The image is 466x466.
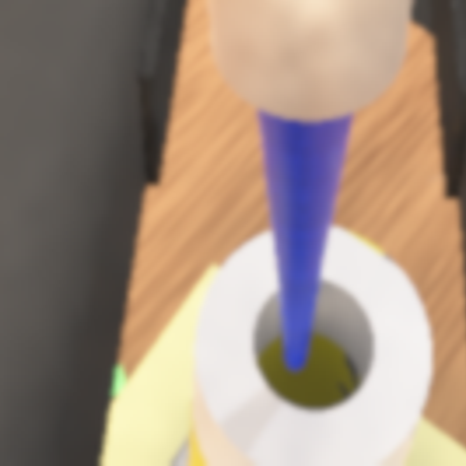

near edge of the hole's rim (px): (302, 409)
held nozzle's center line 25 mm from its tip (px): (301, 220)
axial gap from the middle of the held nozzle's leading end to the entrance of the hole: 2.2 mm
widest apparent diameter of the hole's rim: 134 px
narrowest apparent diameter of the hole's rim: 122 px

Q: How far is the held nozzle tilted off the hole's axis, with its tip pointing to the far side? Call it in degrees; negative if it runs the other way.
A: -2

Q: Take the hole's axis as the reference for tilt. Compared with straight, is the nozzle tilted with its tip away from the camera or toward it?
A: It's tilted with its tip toward the camera.
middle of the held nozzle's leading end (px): (295, 359)
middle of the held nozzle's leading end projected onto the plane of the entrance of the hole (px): (293, 368)

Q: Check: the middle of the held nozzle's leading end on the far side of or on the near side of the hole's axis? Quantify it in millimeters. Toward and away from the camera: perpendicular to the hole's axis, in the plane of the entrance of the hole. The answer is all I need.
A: 3.1 mm to the near side

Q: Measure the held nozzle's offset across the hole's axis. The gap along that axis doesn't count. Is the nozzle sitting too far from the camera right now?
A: No

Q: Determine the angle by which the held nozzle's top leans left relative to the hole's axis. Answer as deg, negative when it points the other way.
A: 4

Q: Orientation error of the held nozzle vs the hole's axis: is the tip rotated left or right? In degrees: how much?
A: 4° right
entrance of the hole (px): (313, 341)
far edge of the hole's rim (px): (324, 279)
